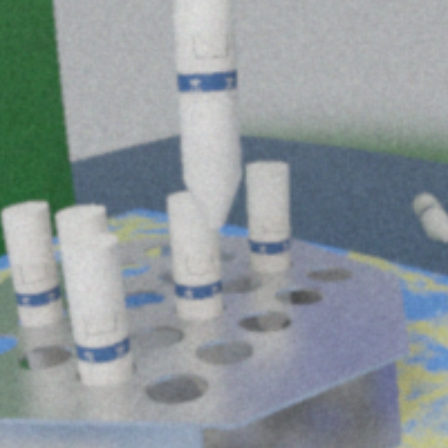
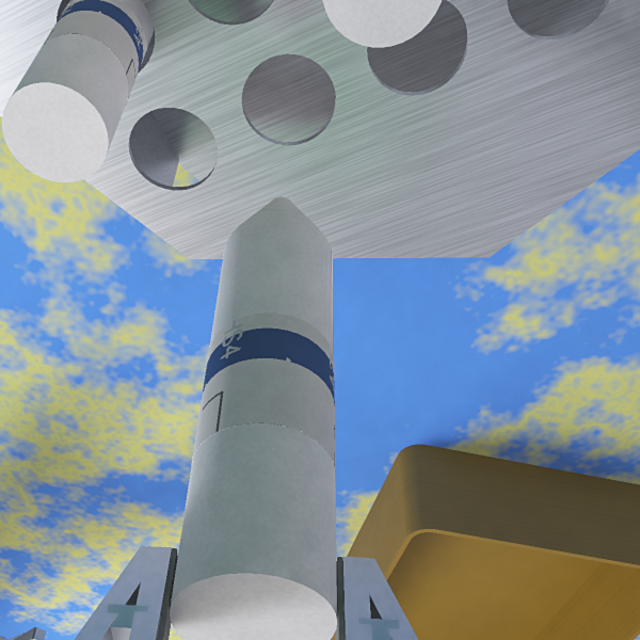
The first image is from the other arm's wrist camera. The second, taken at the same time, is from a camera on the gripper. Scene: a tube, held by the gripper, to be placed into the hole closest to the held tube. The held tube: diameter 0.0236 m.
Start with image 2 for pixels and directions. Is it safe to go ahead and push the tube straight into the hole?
Yes. It's lined up and straight, so slide it straight in.
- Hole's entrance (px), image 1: [224, 351]
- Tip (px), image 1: [215, 226]
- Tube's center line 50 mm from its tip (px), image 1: [209, 110]
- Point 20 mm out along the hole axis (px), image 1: [222, 311]
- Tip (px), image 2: [281, 208]
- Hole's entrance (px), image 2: [288, 101]
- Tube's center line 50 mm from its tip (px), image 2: [271, 346]
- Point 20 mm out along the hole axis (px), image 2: [286, 134]
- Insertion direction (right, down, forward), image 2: [0.06, -0.70, 0.71]
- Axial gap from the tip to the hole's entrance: 59.1 mm
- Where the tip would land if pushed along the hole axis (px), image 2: [288, 98]
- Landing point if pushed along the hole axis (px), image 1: [223, 351]
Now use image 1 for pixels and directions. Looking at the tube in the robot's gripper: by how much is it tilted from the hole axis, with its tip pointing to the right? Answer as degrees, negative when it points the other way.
0.1
